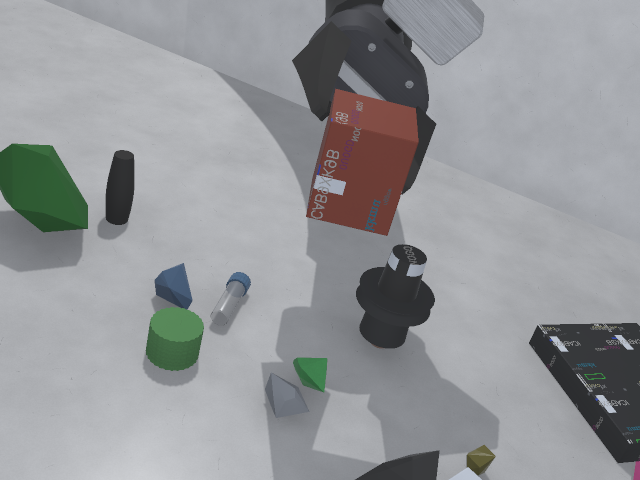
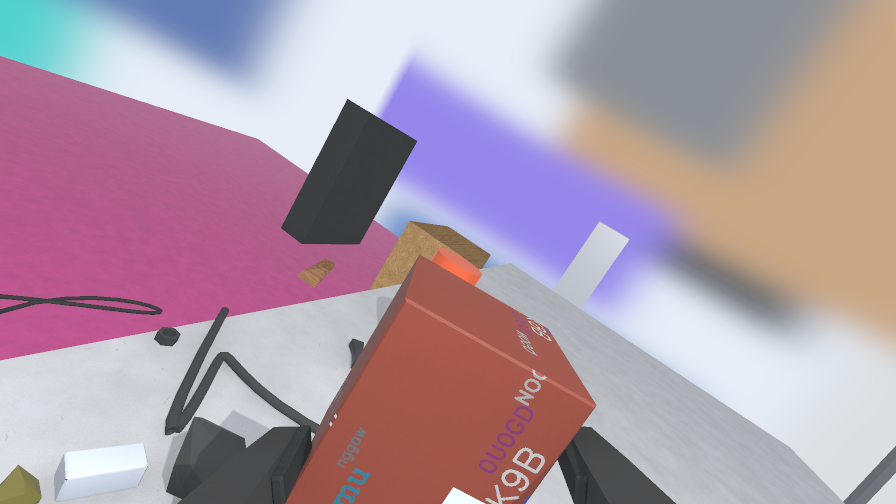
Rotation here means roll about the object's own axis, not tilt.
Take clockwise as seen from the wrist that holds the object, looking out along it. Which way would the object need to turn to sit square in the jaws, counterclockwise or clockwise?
counterclockwise

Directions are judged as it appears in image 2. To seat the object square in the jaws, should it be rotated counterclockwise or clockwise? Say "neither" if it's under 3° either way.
counterclockwise
